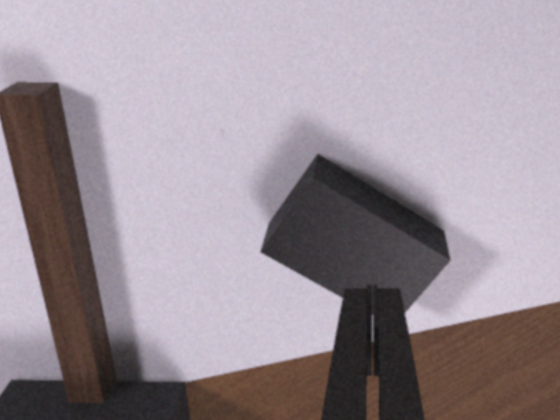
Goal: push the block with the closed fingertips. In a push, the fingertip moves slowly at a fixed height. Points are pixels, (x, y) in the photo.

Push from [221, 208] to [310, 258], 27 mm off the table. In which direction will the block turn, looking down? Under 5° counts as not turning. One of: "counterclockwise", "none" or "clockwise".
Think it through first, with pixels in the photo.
In the photo, it goes mostly right.
The center of mass is at [356, 240]. Projected to the push's height, it's at [355, 251].
The push's line passes below the center of mass.
Pushing right, below the center of mass, turns it counterclockwise.
Answer: counterclockwise
